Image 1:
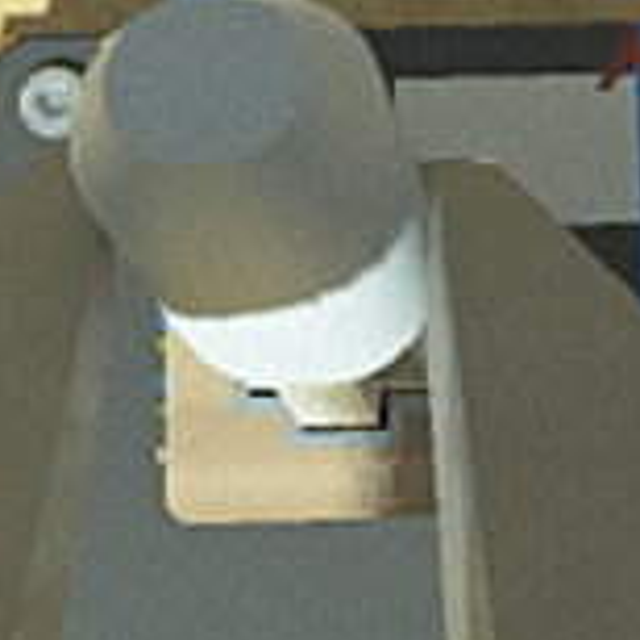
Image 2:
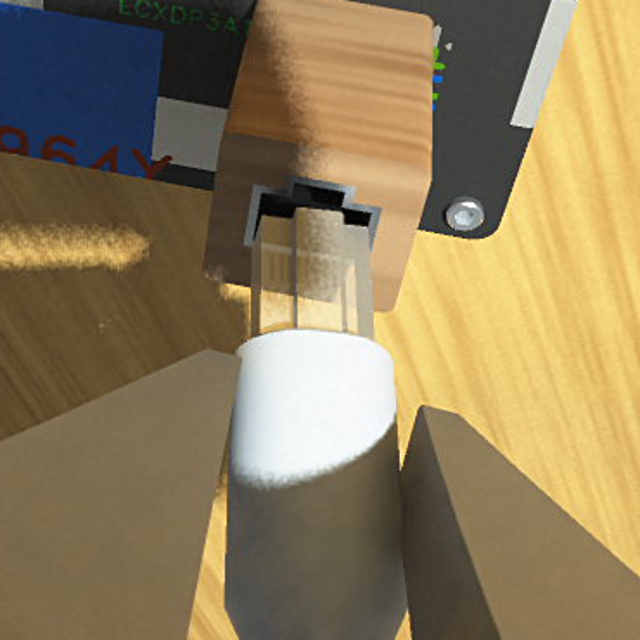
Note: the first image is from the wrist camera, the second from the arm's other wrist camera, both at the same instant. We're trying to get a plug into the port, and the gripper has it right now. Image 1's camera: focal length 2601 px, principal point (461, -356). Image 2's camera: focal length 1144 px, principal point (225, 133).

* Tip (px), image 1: (344, 336)
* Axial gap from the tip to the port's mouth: 2 mm
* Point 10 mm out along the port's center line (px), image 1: (342, 330)
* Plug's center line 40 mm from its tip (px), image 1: (222, 114)

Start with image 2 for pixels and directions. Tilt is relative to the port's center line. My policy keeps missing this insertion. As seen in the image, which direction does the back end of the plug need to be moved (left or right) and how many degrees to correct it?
Left, 7.5 degrees
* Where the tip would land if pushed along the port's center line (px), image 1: (344, 337)

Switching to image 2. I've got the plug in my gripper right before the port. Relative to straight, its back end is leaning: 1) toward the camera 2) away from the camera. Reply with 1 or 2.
2

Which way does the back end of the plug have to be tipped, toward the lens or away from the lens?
Toward the lens
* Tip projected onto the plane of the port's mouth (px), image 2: (310, 226)
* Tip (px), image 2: (309, 236)
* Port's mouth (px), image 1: (343, 336)
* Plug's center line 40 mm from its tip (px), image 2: (316, 619)

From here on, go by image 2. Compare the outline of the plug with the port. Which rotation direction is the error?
Clockwise

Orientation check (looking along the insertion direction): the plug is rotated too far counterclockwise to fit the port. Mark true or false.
False
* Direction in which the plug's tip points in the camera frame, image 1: [0.11, 0.50, 0.86]
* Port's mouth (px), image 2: (311, 226)
